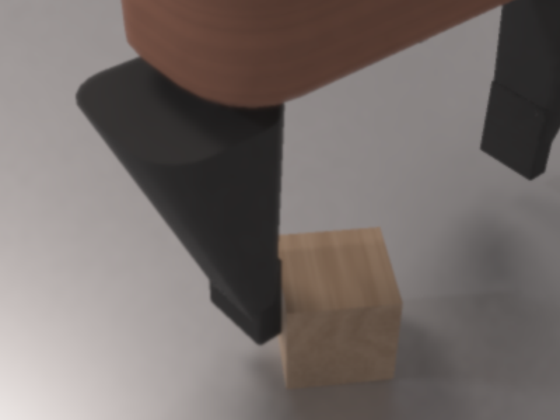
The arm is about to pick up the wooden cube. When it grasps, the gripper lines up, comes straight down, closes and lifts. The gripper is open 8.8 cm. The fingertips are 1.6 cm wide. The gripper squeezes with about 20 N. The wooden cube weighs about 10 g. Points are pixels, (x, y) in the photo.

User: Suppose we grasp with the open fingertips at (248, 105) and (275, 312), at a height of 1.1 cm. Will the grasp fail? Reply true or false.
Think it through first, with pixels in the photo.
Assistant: Way in: a finger hits the wooden cube at (318, 281).
Answer: true
